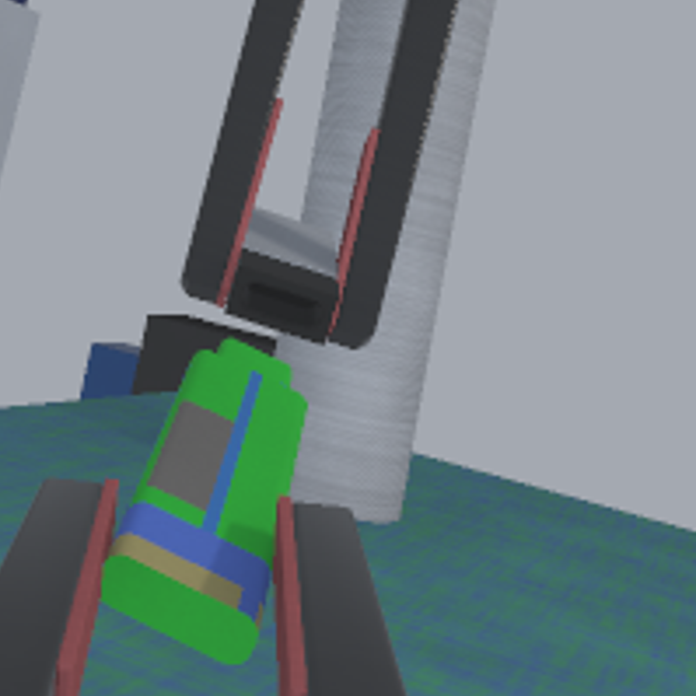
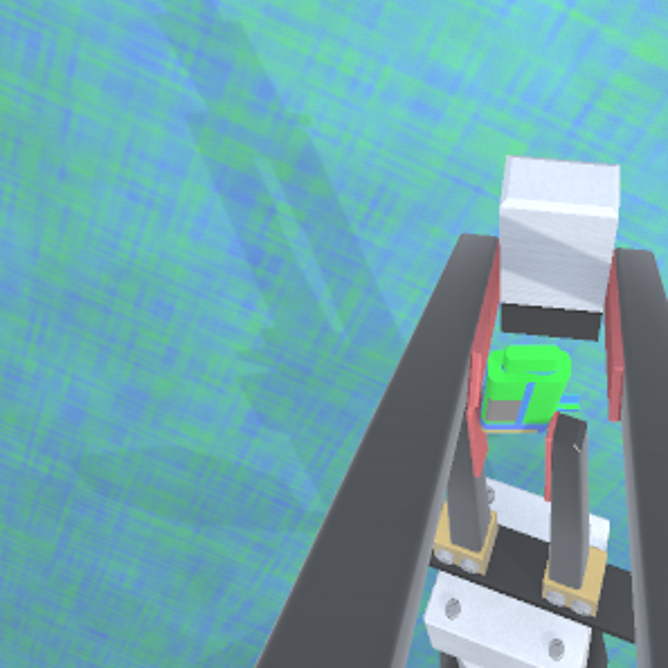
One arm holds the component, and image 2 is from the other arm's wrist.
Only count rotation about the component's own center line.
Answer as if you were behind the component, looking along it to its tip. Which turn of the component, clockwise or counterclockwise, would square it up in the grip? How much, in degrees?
18° counterclockwise
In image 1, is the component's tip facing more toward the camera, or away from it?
Away
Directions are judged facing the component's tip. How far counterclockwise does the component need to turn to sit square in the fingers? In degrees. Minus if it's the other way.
-18
